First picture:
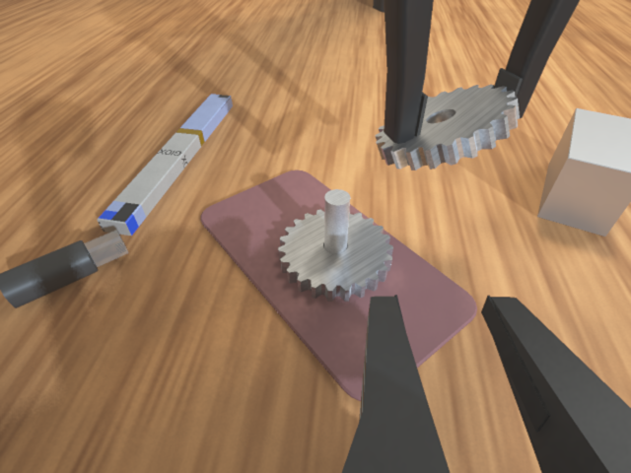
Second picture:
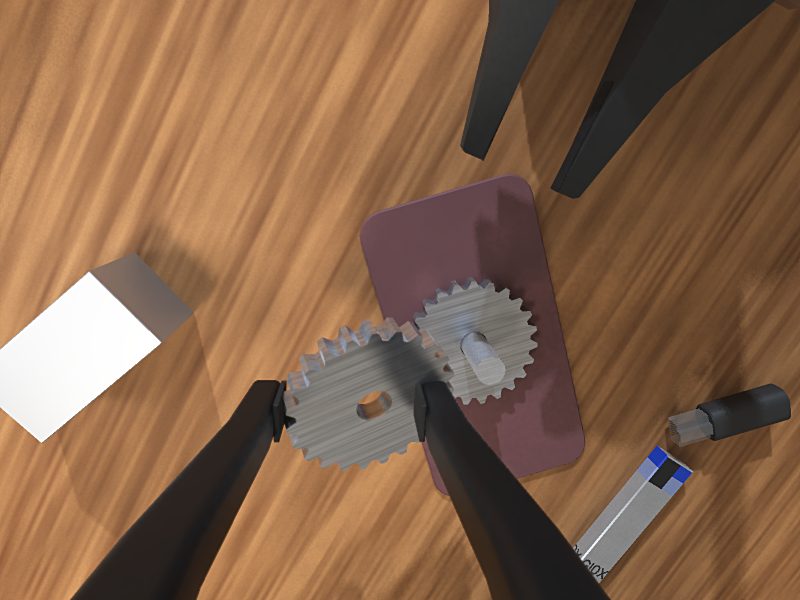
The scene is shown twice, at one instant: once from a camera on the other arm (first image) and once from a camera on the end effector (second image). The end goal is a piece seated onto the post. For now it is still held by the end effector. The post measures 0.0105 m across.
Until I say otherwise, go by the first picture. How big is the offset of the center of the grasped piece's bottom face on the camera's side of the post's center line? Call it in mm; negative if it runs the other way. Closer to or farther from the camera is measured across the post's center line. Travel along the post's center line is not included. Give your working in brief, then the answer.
The first picture: leading end at (444, 133), post at (337, 197)
The second picture: leading end at (366, 389), post at (490, 371)
Let g be the gap along the axis, d the offset away from the first picture's camera, and s the offset to the right in the first picture
s ≈ 38.6 mm
In the first picture it looks 26.6 mm out along the axis: 0.78 g + 0.62 d - 0.1 s = 26.6
In the second picture it looks -35.4 mm across the axis (right is positive): -0.92 d - 0.38 s = -35.4
Solving: g = 21.1 mm, d = 22.5 mm
Answer: -22.5

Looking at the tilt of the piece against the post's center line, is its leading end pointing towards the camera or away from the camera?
Towards

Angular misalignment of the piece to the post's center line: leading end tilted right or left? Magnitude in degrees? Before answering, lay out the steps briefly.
Leading end at (444, 133)
10 mm back along its center line: (439, 110)
If it were straight, that would be at (450, 110)
The difference has a component of 10.9 px left
At about 2.71 px/mm, that's 10.9 / 2.71 = 4.0 mm
Its rear end leans asin(4.0 / 10) = 24° that way, so its leading end points right
Answer: Right, 24 degrees
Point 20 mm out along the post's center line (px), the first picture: (339, 155)
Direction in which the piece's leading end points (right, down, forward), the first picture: [0.38, 0.76, 0.52]
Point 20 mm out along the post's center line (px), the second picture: (505, 394)
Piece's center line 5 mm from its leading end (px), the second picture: (371, 400)
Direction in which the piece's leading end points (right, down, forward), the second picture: [-0.36, -0.50, 0.79]
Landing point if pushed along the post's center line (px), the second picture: (365, 364)
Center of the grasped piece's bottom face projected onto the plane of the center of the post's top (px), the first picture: (433, 177)

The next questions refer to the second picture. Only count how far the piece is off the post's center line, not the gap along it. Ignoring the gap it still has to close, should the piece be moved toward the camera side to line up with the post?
No

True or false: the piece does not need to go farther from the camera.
False
